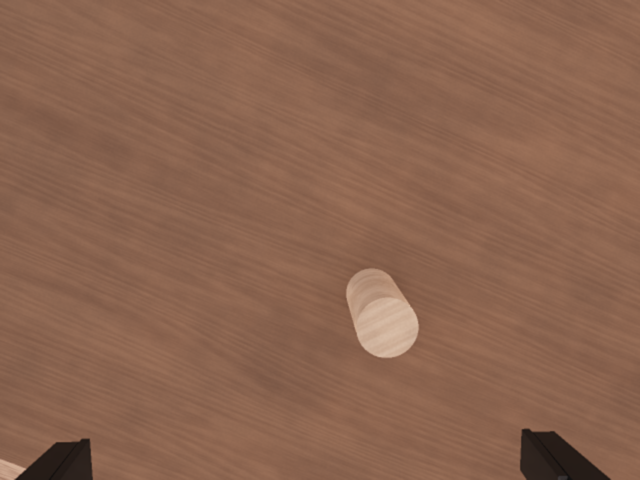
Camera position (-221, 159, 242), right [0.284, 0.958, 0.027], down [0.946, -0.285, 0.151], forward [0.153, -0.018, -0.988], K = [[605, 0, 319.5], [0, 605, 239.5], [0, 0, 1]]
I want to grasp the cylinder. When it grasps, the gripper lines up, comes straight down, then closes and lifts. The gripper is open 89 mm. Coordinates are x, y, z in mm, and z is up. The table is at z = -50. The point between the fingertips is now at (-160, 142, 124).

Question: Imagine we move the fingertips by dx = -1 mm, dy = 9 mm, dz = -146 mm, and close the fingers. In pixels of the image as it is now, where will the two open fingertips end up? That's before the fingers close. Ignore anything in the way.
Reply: (223, 284) and (422, 281)

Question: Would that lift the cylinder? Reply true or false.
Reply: false
